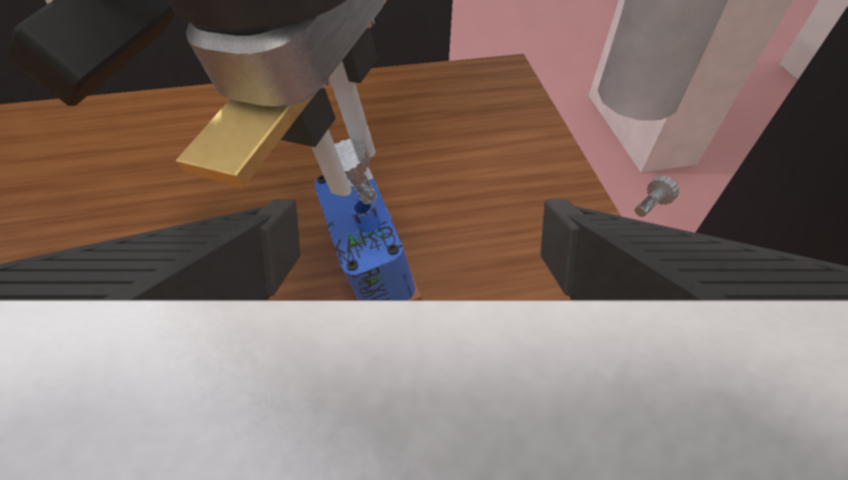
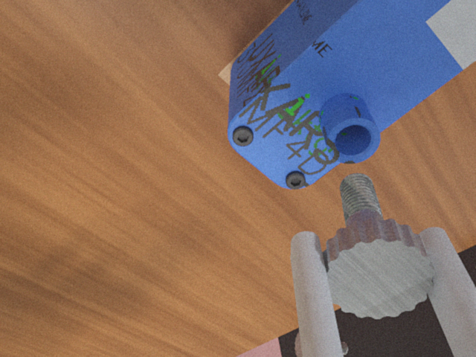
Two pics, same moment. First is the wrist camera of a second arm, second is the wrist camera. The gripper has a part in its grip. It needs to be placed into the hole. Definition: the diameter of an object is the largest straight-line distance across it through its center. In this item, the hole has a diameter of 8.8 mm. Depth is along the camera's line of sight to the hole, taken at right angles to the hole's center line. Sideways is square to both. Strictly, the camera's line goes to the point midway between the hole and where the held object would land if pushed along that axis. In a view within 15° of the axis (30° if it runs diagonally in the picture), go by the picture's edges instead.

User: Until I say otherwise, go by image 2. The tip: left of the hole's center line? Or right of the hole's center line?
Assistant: Left
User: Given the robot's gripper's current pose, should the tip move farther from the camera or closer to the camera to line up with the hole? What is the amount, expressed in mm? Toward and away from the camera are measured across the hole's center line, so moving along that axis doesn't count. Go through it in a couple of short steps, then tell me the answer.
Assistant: Image 2: tip at (356, 186), hole at (353, 141)
Image 1: tip at (369, 197), hole at (362, 206)
Let g be the gap along the axis, d the offset away from image 2's camera, and s the offset to the right in image 2
s ≈ -3.0 mm
In image 2 it looks 10.1 mm out along the axis: 0.56 g + 0.83 d + 0.02 s = 10.1
In image 1 it looks 2.5 mm out along the axis: 0.67 g - 0.26 d + 0.69 s = 2.5
Solving: g = 9.2 mm, d = 6.1 mm
Answer: 6.1 mm closer
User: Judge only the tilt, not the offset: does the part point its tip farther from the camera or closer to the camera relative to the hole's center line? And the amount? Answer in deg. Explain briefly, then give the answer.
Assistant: If it were straight, the part would be seen about 39° from end-on
It's seen about 33° from end-on
Its rear end leans 39 - 33 = 6° closer to the camera, so its tip points farther from the camera
Answer: 6° farther
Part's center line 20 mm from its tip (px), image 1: (354, 172)
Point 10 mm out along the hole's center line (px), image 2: (362, 164)
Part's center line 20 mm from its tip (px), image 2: (368, 240)
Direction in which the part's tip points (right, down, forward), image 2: [0.10, -0.52, 0.85]
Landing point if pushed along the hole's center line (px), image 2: (348, 164)
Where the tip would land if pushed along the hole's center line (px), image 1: (373, 209)
